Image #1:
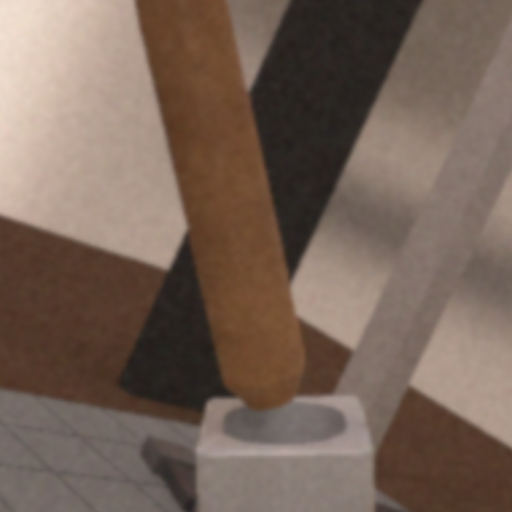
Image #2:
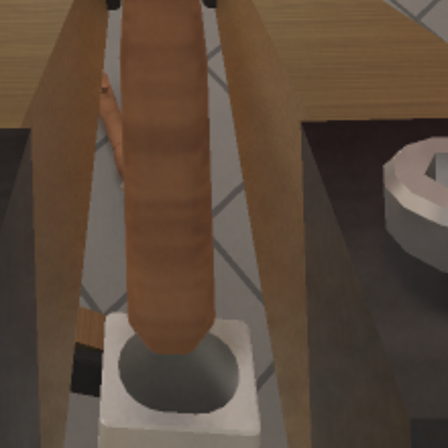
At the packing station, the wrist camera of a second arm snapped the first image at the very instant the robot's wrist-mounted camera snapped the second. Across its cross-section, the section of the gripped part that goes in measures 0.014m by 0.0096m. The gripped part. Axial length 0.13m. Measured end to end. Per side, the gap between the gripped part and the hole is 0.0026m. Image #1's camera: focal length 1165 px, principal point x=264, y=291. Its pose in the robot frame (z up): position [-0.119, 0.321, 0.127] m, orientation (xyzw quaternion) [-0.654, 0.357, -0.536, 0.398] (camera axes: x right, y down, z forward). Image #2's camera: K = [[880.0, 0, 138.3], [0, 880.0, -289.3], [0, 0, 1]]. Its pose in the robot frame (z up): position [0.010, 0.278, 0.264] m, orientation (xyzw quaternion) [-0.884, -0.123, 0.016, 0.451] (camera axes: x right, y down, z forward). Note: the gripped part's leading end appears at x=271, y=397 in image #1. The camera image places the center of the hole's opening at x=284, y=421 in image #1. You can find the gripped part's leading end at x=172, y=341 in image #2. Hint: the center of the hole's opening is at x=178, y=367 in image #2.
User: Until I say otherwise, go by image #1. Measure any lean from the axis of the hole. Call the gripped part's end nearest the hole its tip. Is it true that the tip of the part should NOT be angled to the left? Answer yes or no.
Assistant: no

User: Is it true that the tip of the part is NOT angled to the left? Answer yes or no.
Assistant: yes

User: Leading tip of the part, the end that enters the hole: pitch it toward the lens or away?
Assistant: Toward the lens

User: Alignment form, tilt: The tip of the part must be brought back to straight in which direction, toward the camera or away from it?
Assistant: The tip must be brought back 5° toward the camera.

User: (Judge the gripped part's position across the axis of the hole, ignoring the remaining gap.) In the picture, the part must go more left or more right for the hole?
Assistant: More right

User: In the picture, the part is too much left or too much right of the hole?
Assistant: Too much left

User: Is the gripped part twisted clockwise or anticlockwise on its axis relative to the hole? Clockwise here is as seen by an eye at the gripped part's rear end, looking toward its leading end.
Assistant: clockwise

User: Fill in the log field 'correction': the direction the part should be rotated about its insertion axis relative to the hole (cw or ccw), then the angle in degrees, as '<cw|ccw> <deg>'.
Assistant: ccw 3

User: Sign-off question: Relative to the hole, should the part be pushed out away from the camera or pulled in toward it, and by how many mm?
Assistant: Out away from the camera, 1.2 mm
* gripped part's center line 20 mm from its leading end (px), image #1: x=234, y=235
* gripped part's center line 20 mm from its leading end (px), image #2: x=168, y=214
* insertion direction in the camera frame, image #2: [-0.05, 0.98, 0.18]
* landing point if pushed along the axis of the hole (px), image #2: x=170, y=359
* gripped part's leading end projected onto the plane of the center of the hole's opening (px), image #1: x=272, y=424
